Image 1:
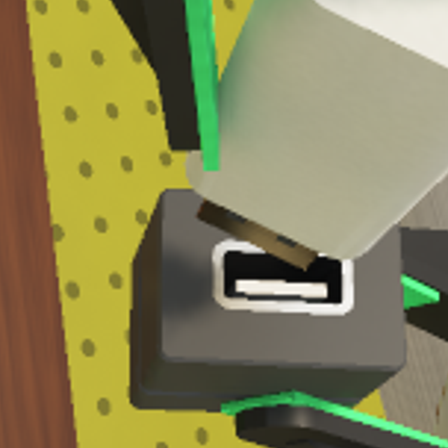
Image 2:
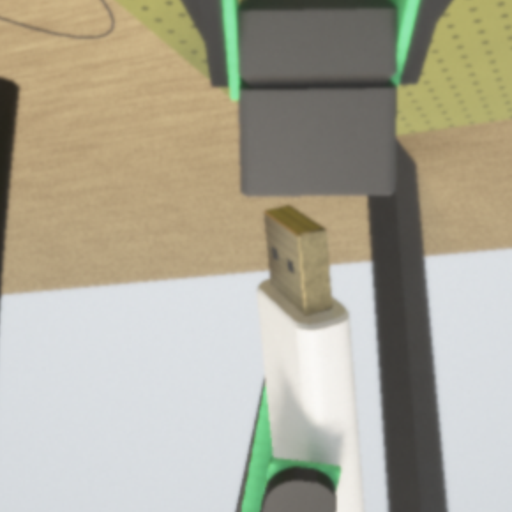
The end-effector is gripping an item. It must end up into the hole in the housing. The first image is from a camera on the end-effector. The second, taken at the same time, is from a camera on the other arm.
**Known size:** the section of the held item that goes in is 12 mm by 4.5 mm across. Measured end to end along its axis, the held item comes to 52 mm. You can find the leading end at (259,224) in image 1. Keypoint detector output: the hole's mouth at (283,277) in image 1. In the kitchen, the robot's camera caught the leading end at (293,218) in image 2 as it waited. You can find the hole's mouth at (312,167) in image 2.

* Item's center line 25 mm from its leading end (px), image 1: (316,141)
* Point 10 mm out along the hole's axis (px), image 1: (307,246)
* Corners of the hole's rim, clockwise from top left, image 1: (223,250), (341,257), (343,305), (223,298)
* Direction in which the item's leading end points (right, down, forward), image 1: [-0.17, 0.28, 0.94]
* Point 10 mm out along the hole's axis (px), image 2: (312,238)
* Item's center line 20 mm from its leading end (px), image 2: (305,347)
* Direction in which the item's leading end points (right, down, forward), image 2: [-0.10, -0.97, -0.20]
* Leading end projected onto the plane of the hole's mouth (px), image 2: (293,159)
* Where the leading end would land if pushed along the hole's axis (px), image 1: (241,253)

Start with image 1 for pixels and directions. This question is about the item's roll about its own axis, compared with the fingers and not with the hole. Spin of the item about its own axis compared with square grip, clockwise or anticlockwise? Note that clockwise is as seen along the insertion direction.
Clockwise

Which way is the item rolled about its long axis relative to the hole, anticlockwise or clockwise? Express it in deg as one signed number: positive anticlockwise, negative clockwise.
-23

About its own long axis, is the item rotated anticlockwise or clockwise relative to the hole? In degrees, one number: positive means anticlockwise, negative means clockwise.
-23

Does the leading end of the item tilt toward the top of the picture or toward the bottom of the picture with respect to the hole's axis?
Up

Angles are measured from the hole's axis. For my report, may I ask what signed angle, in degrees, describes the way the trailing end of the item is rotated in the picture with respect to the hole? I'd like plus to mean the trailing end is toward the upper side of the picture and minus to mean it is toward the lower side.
-4°

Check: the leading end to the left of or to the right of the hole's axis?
Left

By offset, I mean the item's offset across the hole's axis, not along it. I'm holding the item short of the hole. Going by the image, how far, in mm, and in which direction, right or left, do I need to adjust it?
4.5 mm, right

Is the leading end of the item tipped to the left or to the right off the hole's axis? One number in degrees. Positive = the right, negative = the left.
2

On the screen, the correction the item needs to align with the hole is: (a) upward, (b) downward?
(b) downward

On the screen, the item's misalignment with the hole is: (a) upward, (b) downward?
(a) upward

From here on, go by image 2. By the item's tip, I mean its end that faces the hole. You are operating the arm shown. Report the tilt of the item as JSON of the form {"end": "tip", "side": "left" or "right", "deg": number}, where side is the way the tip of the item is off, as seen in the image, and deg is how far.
{"end": "tip", "side": "left", "deg": 4}

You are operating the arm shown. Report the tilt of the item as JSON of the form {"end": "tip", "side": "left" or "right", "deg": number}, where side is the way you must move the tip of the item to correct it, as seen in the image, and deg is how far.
{"end": "tip", "side": "right", "deg": 4}

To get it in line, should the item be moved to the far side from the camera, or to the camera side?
To the camera side, 4.4 mm.

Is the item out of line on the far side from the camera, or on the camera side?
On the far side from the camera, 4.4 mm.
